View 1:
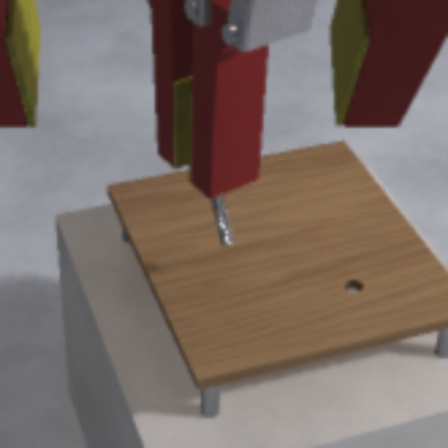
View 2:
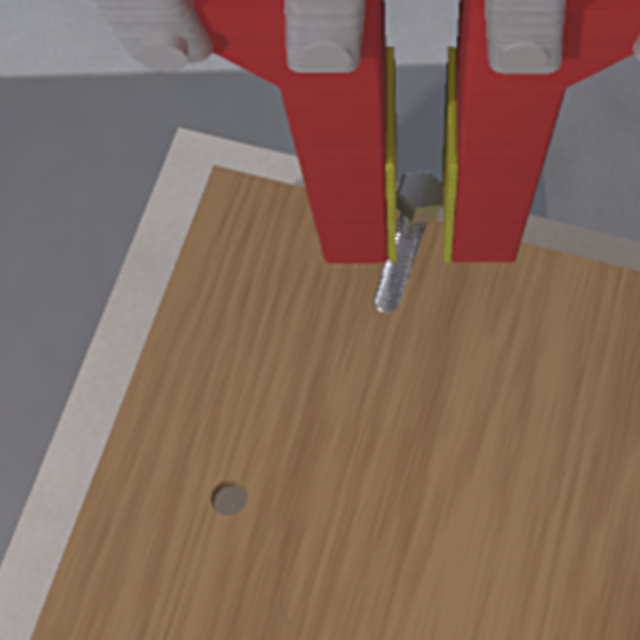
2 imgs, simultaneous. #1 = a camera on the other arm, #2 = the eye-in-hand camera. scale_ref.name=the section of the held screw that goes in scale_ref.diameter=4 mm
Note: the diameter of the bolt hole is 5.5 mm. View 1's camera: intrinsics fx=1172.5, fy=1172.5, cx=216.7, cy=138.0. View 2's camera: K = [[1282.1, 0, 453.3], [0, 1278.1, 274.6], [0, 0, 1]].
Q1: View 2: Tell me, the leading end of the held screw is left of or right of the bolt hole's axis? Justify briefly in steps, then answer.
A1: Lower end at (386, 302), bolt hole at (229, 497)
Gap along the axis ≈ 11.9 mm
Pushed straight in, it lands at (387, 330)
Its miss has a component of 192.6 px right
Scale that way ≈ 6.5 px/mm
Offset = 192.6 / 6.5 = 29.6 mm
Final answer: right
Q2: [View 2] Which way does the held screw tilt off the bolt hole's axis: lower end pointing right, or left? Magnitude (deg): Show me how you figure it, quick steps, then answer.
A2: Lower end at (386, 302)
20 mm back along its center line: (409, 230)
If it were straight, that would be at (384, 247)
The difference has a component of 29.6 px right
At about 7.24 px/mm, that's 29.6 / 7.24 = 4.1 mm
Its upper end leans asin(4.1 / 20) = 12° that way, so its lower end points left
Final answer: left, 12 degrees
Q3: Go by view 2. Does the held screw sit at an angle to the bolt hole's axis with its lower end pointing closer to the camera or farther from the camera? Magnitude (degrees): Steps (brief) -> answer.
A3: Lower end at (386, 302)
20 mm back along its center line: (409, 230)
If it were straight, that would be at (384, 247)
The difference has a component of 12.6 px farther from the camera
At about 6.61 px/mm, that's 12.6 / 6.61 = 1.9 mm
Its upper end leans asin(1.9 / 20) = 5° that way, so its lower end points closer to the camera
Final answer: closer, 5 degrees
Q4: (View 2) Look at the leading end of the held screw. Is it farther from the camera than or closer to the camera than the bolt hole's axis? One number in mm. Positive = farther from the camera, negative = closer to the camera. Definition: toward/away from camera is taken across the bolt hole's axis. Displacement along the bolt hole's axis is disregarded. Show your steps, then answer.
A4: View 2: lower end at (386, 302), bolt hole at (229, 497)
View 1: lower end at (227, 242), bolt hole at (353, 285)
Let g be the gap along the axis, d the offset away from view 2's camera, and s the offset to the right in view 2
s ≈ 29.6 mm
In view 2 it looks 14.2 mm out along the axis: 0.27 g + 0.93 d - 0.26 s = 14.2
In view 1 it looks 7.9 mm out along the axis: 0.76 g - 0.55 d + 0.34 s = 7.9
Solving: g = 11.7 mm, d = 20.1 mm
Final answer: 20.1
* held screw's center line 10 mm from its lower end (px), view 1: (220, 213)
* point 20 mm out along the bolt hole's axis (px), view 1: (359, 229)
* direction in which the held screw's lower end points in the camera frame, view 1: [0.20, 0.85, 0.49]
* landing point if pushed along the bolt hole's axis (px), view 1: (226, 275)
